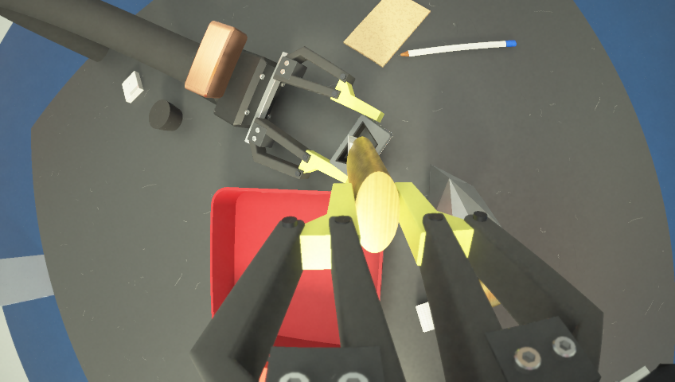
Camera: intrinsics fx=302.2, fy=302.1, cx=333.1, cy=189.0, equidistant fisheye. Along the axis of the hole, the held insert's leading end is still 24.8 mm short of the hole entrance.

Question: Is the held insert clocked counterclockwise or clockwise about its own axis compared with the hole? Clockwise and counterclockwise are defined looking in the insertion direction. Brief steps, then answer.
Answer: Across its tip, its midline runs from x=348, y=156 to x=369, y=156
Matched to the hole, that would run from x=350, y=150 to x=367, y=161
So it's rolled about 34° counterclockwise
Final answer: Counterclockwise
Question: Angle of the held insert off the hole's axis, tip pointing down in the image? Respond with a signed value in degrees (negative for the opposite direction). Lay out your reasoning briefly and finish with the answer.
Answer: Tip at x=358, y=156
50 mm back along its center line: x=367, y=183
If it were straight, that would be at x=338, y=164
The difference has a component of 18.1 px down in the image
At about 2.07 px/mm, that's 18.1 / 2.07 = 8.7 mm
Its tail end leans asin(8.7 / 50) = 10° that way, so its tip points up in the image
Final answer: -10
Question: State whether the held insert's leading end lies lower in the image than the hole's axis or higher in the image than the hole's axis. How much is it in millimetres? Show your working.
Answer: Tip at x=358, y=156, hole at x=359, y=148
Gap along the axis ≈ 24.8 mm
Pushed straight in, it lands at x=365, y=153
Its miss has a component of 4.4 px down in the image
Scale that way ≈ 1.39 px/mm
Offset = 4.4 / 1.39 = 3.2 mm
Final answer: Lower, 3.2 mm
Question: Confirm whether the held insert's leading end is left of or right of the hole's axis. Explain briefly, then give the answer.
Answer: Tip at x=358, y=156, hole at x=359, y=148
Gap along the axis ≈ 24.8 mm
Pushed straight in, it lands at x=365, y=153
Its miss has a component of 6.3 px right
Scale that way ≈ 1.37 px/mm
Offset = 6.3 / 1.37 = 4.6 mm
Final answer: Right
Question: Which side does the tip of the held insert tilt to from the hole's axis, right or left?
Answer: Left
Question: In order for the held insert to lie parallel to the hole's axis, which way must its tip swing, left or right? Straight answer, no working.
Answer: Right
